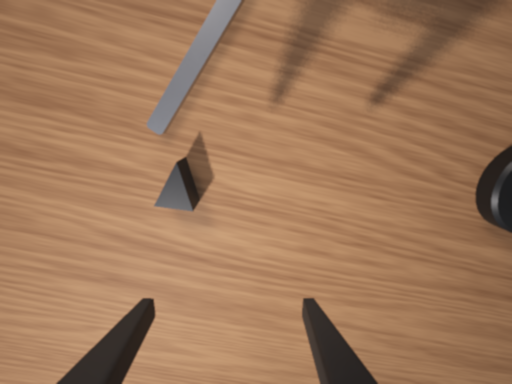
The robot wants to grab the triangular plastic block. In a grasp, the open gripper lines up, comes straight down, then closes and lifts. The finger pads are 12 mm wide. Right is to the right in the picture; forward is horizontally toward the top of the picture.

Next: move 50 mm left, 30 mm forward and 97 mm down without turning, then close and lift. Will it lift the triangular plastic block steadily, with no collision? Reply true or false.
false

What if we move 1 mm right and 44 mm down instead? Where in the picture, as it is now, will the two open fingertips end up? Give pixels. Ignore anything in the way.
(181, 257) and (290, 257)

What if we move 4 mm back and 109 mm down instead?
(200, 223) and (278, 223)

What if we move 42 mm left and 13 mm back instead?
(72, 330) and (217, 330)

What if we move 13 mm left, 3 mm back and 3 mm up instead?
(125, 317) and (275, 316)

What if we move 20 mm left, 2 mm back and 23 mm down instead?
(135, 281) and (260, 281)

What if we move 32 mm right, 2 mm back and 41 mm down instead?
(229, 262) and (338, 262)

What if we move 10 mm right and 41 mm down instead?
(194, 260) and (305, 260)

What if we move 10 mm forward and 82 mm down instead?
(192, 219) and (282, 220)
